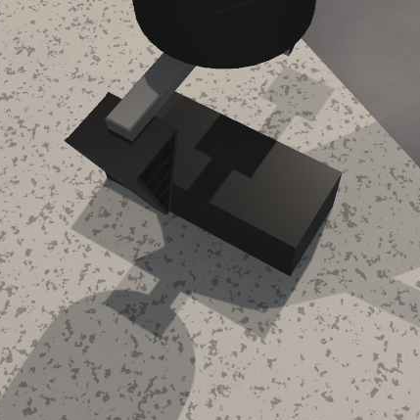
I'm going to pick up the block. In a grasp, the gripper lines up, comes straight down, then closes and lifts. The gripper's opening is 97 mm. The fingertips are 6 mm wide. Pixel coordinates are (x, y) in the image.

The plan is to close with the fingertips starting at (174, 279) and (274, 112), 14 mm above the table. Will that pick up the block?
Yes
